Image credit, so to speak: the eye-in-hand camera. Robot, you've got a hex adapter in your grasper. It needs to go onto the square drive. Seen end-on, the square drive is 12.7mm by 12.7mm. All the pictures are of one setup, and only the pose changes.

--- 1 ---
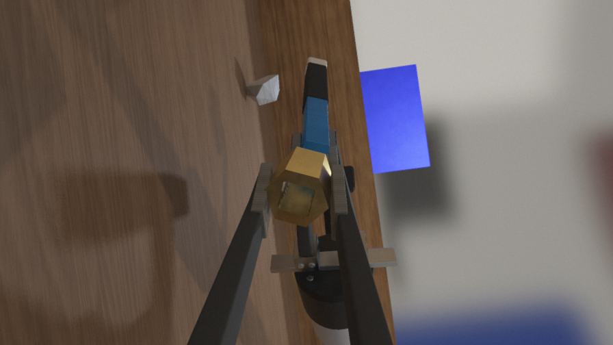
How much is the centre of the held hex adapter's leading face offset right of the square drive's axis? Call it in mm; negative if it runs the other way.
-4
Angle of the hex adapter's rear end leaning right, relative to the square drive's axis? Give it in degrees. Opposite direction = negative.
-7
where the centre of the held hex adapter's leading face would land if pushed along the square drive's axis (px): (306, 154)

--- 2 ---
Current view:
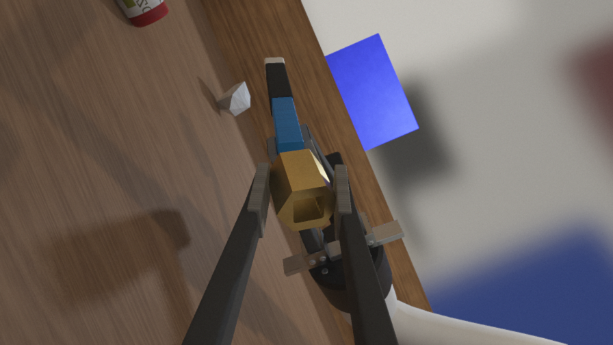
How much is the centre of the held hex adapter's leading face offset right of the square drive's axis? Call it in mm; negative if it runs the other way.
0
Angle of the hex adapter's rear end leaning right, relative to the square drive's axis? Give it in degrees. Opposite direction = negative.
6
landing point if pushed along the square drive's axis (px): (291, 152)

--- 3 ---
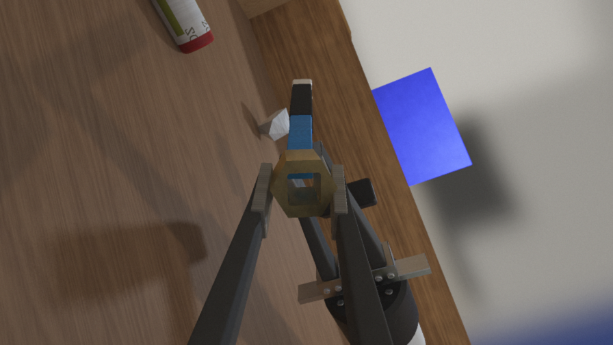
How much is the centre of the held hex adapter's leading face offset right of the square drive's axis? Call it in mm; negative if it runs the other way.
0
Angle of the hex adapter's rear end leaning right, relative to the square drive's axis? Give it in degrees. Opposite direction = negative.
5
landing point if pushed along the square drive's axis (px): (299, 168)

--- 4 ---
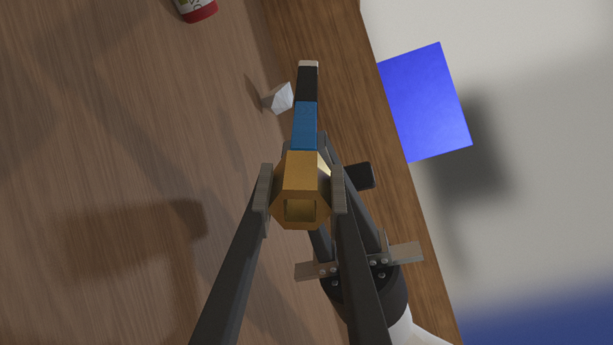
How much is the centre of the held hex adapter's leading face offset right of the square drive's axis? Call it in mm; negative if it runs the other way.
0
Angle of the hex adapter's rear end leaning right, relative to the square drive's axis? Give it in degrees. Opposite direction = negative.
0
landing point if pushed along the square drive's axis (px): (303, 158)

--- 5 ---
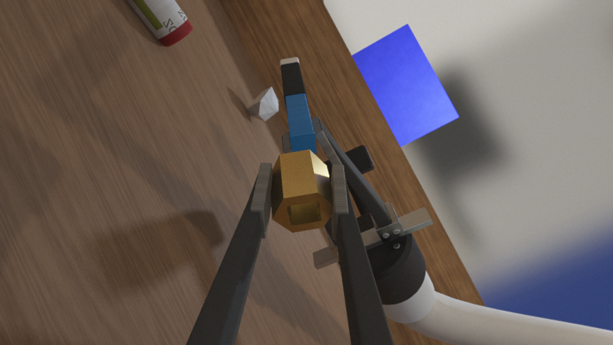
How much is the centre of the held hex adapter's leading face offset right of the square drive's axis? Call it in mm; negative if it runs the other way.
-5
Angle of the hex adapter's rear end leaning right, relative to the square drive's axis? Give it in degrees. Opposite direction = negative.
0
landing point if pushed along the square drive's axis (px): (294, 144)

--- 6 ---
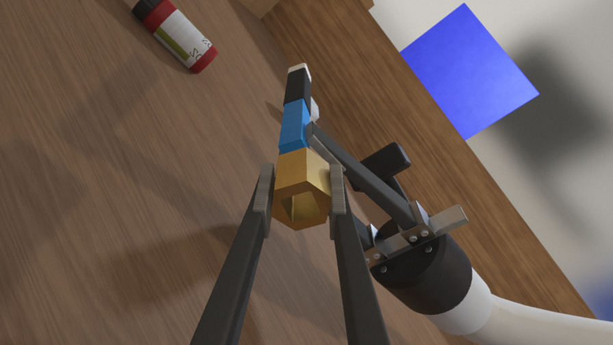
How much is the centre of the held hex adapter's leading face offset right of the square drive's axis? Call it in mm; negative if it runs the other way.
4
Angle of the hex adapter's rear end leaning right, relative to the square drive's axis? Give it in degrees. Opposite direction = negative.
1
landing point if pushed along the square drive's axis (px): (301, 153)

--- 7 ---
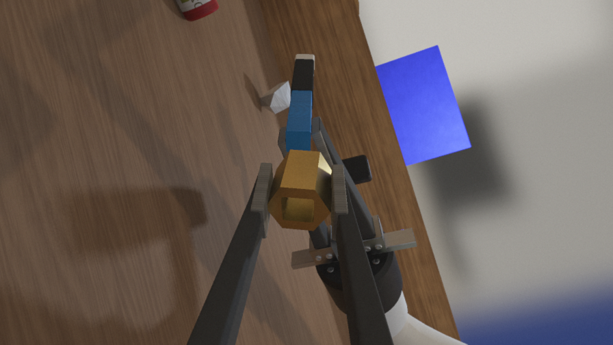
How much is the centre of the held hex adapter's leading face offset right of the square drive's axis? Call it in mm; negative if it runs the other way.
4
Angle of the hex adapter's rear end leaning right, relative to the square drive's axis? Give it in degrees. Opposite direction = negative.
-5
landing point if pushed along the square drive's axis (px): (306, 146)
